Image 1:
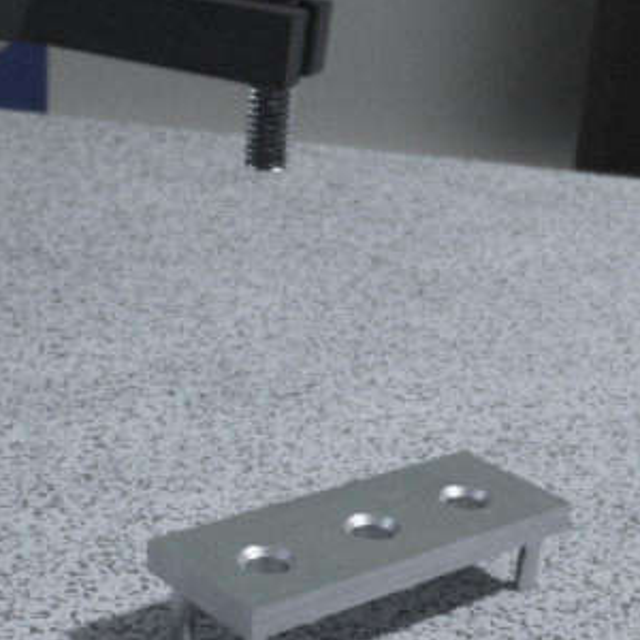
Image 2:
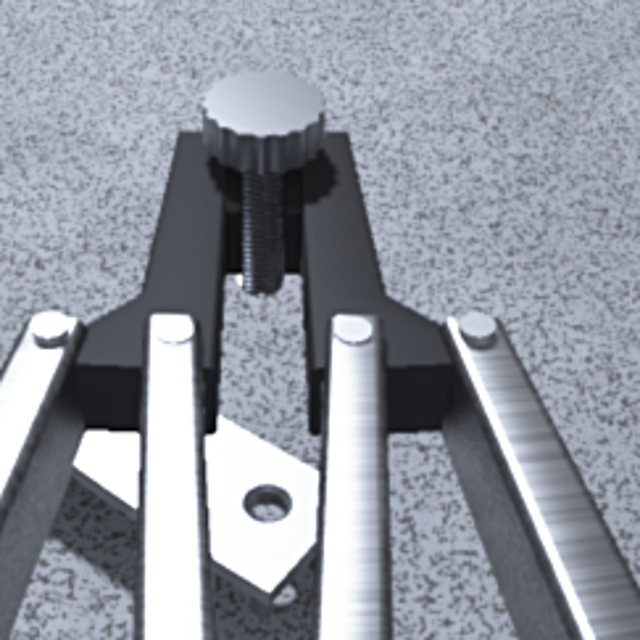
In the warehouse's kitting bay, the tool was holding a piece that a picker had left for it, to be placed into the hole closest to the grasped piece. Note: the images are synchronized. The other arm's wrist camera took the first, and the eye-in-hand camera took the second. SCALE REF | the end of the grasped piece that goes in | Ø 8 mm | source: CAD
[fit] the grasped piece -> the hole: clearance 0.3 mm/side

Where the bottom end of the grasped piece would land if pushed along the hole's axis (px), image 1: (242,550)
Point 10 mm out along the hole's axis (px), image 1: (270,513)
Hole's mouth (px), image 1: (267,559)
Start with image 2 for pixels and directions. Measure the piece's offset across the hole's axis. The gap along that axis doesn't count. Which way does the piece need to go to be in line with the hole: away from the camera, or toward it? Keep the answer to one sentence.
It needs to go away from the camera.
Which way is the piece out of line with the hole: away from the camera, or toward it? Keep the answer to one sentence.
It is out of line toward the camera.
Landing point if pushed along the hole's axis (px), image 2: (257,522)
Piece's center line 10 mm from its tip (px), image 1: (269,109)
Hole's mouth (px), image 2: (267,503)
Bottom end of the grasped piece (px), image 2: (261,283)
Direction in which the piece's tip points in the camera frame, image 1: [-0.10, 0.91, 0.41]
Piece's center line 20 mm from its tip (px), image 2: (262,194)
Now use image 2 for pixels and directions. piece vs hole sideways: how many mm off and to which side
2.0 mm, left
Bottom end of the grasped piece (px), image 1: (266,167)
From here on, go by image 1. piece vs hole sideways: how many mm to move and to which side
5.0 mm, right
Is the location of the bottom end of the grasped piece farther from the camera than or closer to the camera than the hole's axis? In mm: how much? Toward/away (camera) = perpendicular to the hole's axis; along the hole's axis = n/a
3.4 mm farther
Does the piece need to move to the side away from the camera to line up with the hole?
No
